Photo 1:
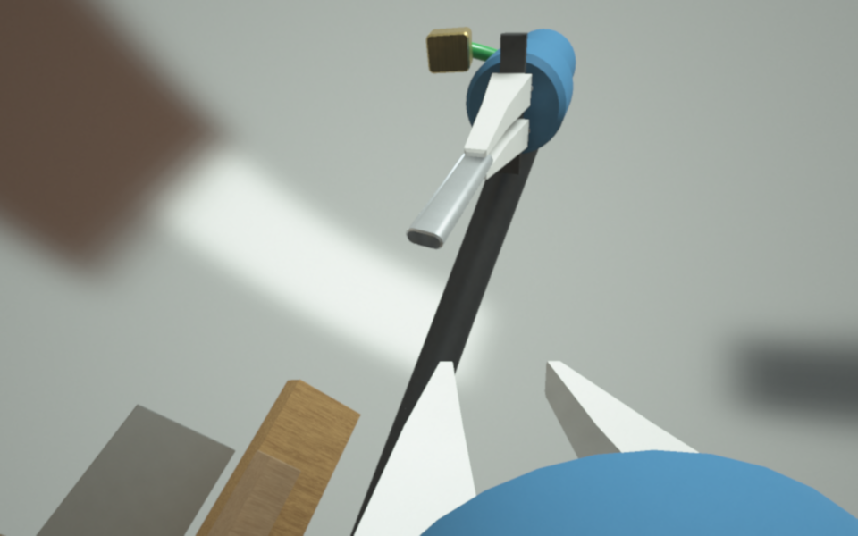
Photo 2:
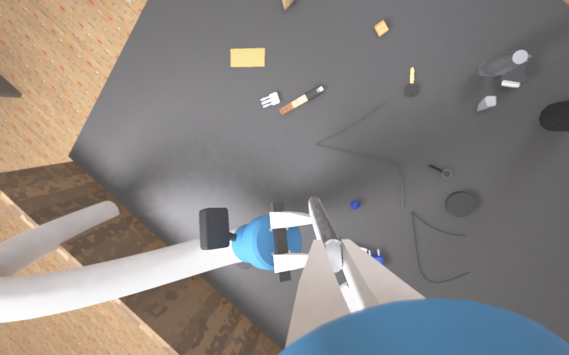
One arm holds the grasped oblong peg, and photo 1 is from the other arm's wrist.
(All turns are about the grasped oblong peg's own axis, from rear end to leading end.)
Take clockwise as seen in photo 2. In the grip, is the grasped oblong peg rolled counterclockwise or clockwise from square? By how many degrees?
Counterclockwise, 6°
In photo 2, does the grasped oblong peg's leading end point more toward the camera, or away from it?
Away
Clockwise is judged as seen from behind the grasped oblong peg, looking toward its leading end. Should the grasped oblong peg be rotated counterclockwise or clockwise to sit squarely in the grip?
Clockwise
